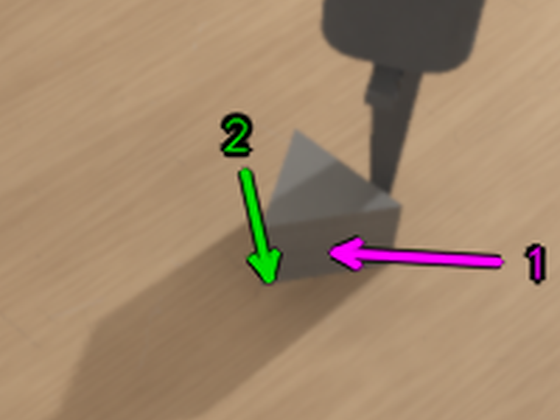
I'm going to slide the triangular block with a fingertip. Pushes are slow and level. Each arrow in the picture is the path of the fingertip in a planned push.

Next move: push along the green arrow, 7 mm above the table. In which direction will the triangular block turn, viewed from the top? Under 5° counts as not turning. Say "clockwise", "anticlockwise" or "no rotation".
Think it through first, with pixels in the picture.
The push goes from [245, 172] to [268, 277].
In the picture, it goes mostly down.
The center of mass is at [316, 217]. Projected to the push's height, it's at [314, 237].
The push's line passes left of the center of mass.
Pushing down, left of the center of mass, turns it counterclockwise.
Answer: anticlockwise
